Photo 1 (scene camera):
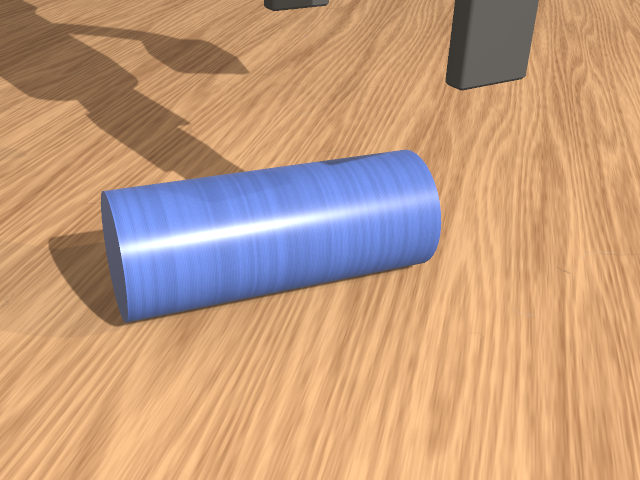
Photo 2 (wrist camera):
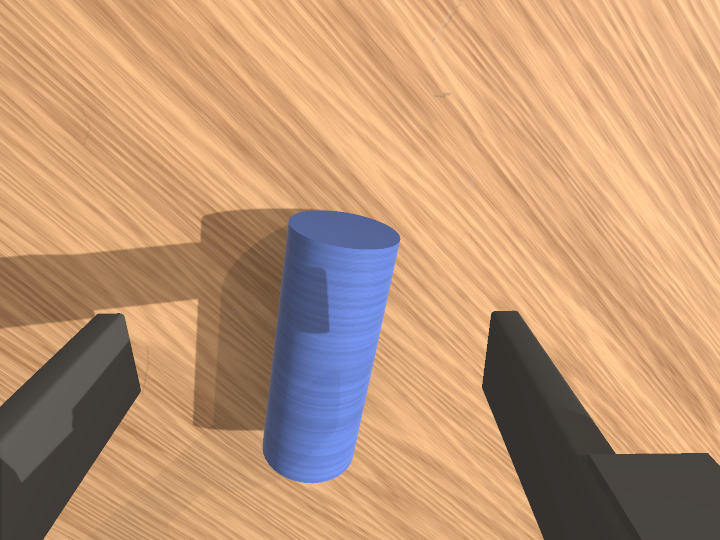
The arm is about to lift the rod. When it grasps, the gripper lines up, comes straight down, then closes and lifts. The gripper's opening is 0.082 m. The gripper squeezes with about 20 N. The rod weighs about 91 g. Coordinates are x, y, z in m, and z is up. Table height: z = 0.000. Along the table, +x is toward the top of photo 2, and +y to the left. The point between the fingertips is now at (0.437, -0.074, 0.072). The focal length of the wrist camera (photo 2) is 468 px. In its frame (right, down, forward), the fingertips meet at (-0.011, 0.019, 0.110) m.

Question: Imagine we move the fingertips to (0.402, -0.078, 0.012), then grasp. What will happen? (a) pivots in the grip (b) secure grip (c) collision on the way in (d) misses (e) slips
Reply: b

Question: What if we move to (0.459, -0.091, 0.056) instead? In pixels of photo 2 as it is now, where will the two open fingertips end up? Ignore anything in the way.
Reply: (216, 237) and (546, 236)

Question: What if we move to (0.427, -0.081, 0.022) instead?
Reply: (224, 294) and (463, 292)

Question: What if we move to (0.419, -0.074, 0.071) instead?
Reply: (150, 408) and (476, 405)

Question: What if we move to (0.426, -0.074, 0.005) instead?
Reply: (217, 277) and (435, 276)

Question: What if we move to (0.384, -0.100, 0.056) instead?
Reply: (274, 467) and (536, 464)

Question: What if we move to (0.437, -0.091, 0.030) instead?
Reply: (246, 278) and (504, 277)

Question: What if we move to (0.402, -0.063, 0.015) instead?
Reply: (188, 346) and (408, 344)
